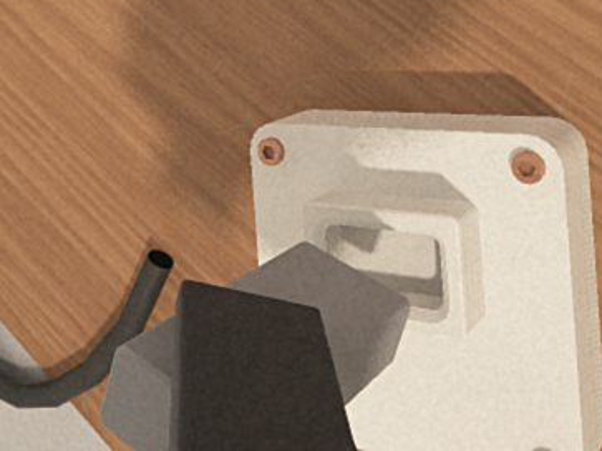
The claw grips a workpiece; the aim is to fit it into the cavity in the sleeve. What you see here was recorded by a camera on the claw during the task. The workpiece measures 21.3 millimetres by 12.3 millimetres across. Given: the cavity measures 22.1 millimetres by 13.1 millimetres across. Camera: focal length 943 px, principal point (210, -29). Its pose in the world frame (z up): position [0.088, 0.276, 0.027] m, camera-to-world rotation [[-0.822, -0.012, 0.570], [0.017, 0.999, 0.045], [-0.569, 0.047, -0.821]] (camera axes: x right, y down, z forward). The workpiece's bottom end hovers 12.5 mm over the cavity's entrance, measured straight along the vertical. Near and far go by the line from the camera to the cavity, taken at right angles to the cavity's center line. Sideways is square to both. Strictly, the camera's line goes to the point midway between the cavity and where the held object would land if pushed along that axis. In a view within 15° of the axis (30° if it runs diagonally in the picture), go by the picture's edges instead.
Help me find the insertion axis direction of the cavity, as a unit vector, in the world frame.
[0.00, 0.00, -1.00]
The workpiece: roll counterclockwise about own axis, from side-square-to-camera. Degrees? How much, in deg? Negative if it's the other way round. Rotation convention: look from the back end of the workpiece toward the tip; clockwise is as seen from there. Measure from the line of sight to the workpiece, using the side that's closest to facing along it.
+30.2
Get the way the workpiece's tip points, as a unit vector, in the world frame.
[0.00, 0.00, -1.00]
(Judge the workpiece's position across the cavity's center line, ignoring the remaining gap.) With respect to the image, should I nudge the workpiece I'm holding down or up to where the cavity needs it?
up
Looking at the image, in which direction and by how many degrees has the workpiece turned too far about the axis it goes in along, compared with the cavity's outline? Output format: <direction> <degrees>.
clockwise 22.2
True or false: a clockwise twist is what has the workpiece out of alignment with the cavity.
True
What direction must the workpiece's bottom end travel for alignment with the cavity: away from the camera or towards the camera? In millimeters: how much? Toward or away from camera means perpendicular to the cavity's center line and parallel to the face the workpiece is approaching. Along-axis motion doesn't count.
0.9 mm towards
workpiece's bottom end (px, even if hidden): (346, 299)
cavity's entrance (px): (378, 268)
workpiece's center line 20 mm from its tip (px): (284, 344)
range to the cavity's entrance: 17.7 cm
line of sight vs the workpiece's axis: 34.0 degrees
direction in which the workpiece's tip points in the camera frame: [0.57, -0.05, 0.82]
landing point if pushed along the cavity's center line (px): (378, 276)
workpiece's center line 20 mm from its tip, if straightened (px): (284, 344)
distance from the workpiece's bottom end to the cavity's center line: 1.3 mm
